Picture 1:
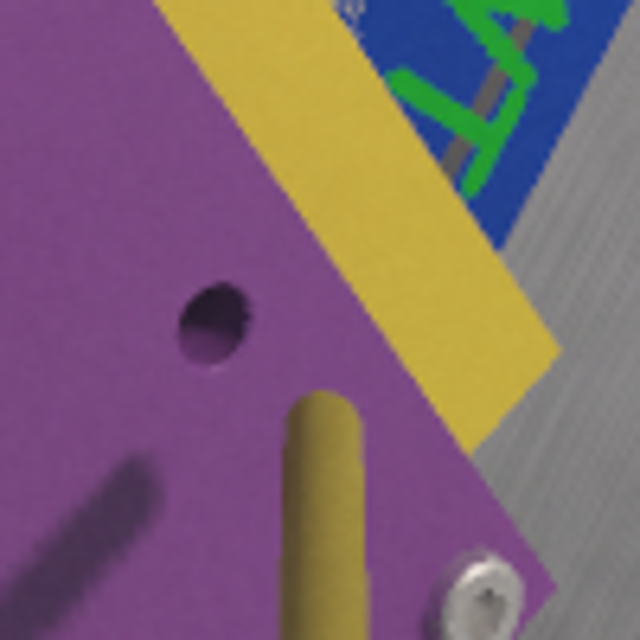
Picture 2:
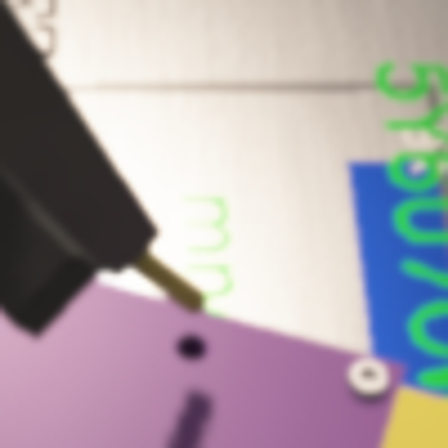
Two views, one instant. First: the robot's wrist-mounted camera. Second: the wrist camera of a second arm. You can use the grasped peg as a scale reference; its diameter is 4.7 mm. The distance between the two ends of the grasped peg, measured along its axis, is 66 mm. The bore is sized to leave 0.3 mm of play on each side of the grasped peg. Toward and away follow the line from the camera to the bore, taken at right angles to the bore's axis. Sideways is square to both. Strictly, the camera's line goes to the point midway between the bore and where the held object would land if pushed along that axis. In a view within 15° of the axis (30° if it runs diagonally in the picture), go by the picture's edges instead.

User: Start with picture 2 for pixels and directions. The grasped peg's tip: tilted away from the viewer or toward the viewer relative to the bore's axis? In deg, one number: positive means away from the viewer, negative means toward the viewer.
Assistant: 23
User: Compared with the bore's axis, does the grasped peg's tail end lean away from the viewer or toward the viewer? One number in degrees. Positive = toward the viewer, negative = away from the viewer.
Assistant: 23
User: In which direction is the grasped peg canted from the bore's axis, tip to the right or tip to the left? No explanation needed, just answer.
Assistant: right
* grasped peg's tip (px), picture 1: [322, 430]
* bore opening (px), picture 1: [215, 328]
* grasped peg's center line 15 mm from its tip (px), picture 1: [322, 588]
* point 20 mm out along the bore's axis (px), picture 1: [377, 486]
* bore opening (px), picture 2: [192, 347]
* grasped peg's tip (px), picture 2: [195, 300]
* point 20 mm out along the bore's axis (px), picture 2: [201, 282]
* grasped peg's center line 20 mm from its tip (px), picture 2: [155, 271]
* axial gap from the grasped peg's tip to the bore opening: 14.4 mm
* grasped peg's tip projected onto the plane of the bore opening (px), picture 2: [188, 346]
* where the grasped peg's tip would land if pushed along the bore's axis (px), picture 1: [210, 321]
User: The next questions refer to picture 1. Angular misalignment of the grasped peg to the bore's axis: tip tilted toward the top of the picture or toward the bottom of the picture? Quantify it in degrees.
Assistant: up, 22 deg
